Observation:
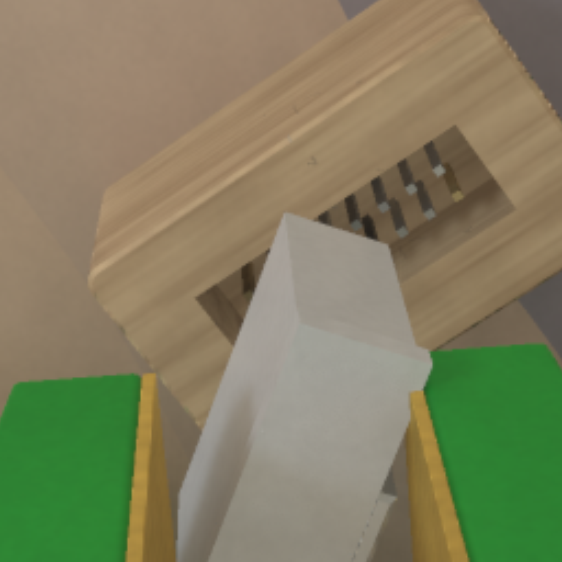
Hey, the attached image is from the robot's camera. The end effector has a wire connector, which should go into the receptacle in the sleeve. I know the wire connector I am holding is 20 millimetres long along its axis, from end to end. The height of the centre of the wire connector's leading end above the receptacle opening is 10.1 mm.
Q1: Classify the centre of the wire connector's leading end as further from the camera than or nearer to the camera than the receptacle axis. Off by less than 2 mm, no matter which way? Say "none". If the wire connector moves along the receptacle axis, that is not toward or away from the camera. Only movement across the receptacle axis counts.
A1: Further
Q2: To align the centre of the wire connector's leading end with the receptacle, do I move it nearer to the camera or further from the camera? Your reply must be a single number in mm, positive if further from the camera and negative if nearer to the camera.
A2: -3.8
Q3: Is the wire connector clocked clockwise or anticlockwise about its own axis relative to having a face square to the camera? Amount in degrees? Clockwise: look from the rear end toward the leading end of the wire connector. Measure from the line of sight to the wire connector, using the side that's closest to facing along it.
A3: Clockwise, 24.0°
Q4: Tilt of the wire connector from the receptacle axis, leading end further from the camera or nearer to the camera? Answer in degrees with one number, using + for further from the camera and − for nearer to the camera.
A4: 0.0
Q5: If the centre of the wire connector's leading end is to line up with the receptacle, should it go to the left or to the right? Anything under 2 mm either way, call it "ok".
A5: Right
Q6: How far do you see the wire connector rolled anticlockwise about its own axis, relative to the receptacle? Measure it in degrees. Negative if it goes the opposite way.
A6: 35.4
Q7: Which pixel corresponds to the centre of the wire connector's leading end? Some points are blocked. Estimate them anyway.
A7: (280, 370)
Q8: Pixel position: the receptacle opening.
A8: (353, 254)
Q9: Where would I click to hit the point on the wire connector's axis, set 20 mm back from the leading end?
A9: (294, 522)
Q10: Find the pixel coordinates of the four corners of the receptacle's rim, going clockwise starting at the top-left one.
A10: (194, 298), (455, 124), (516, 209), (257, 377)
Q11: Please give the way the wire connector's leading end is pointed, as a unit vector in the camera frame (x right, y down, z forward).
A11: [0.04, -0.29, 0.96]
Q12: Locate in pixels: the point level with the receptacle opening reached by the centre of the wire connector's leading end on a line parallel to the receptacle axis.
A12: (275, 311)
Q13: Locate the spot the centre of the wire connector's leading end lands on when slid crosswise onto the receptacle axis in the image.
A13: (365, 309)
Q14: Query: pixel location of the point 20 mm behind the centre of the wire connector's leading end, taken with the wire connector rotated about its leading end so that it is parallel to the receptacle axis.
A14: (294, 522)
